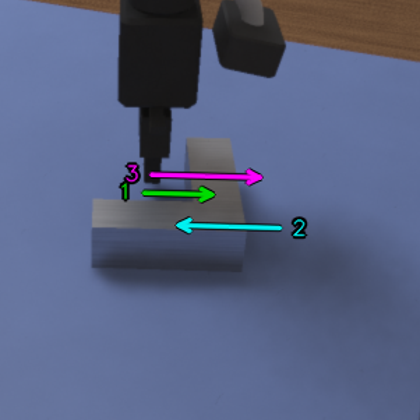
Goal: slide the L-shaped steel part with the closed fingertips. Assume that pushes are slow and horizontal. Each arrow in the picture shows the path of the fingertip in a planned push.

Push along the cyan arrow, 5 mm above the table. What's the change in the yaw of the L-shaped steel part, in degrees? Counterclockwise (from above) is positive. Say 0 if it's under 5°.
0
